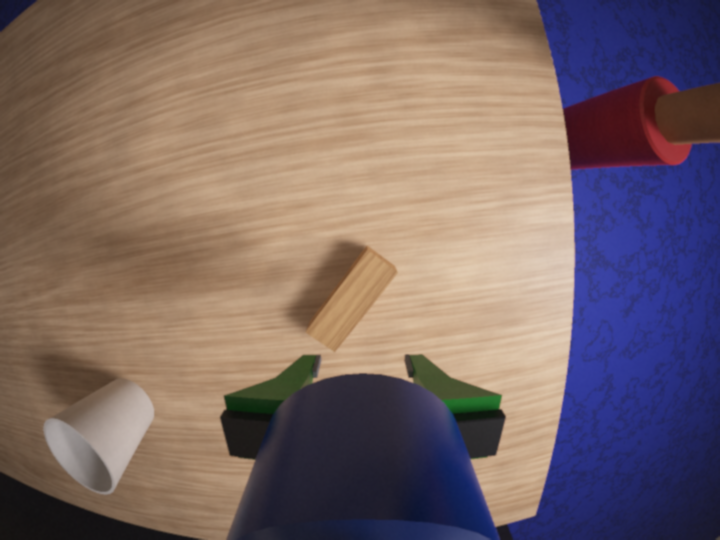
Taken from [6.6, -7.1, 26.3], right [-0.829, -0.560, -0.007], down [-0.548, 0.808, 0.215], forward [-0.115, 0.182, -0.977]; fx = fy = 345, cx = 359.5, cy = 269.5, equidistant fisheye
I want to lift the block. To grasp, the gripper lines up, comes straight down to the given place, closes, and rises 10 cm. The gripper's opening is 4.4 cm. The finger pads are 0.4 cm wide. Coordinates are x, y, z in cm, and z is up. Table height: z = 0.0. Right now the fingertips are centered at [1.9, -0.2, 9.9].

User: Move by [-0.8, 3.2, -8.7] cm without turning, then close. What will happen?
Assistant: A finger catches its edge, and pushes it aside.

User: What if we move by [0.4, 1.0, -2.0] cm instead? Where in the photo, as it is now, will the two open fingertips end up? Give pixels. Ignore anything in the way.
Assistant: [311, 351] and [385, 351]

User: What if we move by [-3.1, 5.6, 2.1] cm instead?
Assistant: [314, 470] and [392, 470]

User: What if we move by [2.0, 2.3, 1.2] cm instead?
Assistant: [263, 378] and [347, 381]

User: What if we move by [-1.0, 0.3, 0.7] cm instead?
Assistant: [332, 377] and [417, 377]

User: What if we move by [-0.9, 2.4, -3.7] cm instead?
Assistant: [320, 365] and [387, 365]

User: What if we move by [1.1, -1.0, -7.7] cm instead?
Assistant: [327, 291] and [388, 290]

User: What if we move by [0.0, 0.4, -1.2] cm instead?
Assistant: [320, 352] and [397, 352]

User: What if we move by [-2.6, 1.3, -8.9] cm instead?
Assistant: [352, 335] and [407, 335]
